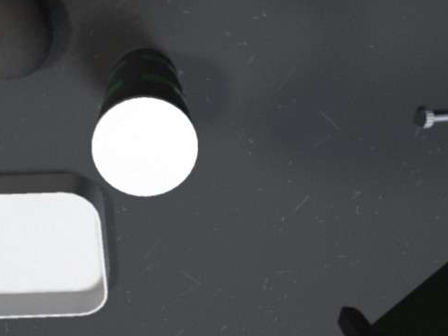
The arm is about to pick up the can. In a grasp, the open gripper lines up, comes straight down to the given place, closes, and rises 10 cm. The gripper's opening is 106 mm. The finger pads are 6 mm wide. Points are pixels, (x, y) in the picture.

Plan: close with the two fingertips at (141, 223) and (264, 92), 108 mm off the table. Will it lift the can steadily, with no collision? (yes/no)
no
